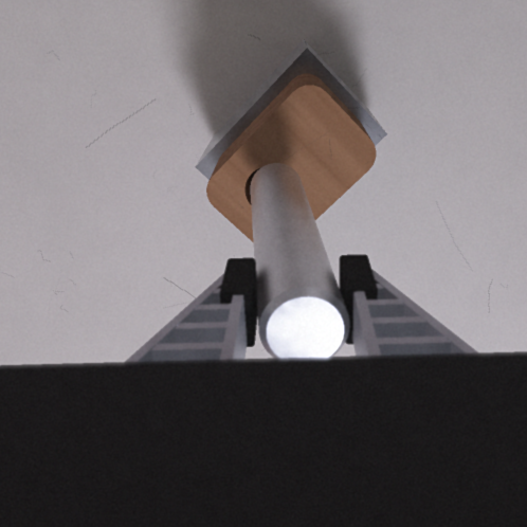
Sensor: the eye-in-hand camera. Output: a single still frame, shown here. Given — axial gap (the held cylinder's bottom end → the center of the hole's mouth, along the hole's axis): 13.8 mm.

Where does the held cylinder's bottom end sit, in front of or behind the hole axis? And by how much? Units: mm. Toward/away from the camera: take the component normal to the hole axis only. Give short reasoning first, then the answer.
Tip at [276, 187], hole at [269, 190]
Gap along the axis ≈ 13.8 mm
Pushed straight in, it lands at [276, 177]
Its miss has a component of 13.9 px toward the viewer
Scale that way ≈ 2.65 px/mm
Offset = 13.9 / 2.65 = 5.2 mm
=> in front, 5.2 mm
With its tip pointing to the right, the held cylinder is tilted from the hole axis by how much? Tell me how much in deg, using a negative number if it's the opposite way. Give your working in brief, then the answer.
Tip at [276, 187]
50 mm back along its center line: [286, 239]
If it were straight, that would be at [272, 239]
The difference has a component of 14.3 px to the right
At about 3.71 px/mm, that's 14.3 / 3.71 = 3.9 mm
Its rear end leans asin(3.9 / 50) = 4° that way, so its tip points to the left
=> -4
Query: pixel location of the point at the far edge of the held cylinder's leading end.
[274, 208]
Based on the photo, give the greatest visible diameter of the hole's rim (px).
49 px
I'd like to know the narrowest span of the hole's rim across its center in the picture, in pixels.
47 px
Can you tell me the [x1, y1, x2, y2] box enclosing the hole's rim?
[245, 166, 294, 213]
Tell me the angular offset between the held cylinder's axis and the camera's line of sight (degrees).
16°
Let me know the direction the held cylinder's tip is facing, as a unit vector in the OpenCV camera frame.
[-0.06, -0.42, 0.91]
